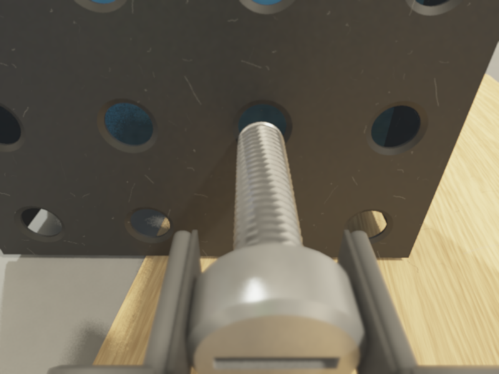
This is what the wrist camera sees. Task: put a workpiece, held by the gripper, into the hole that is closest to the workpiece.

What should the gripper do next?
Shift the workpiece 1 mm right and 4 mm towards the camera. Then push it straight in.
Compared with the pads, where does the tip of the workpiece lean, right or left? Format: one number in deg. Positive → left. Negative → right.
0
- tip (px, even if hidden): (260, 141)
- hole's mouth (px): (262, 128)
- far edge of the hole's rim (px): (263, 149)
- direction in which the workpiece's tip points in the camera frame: [0.00, -0.58, 0.81]
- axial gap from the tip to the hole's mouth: 2 mm
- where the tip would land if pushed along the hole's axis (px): (260, 139)
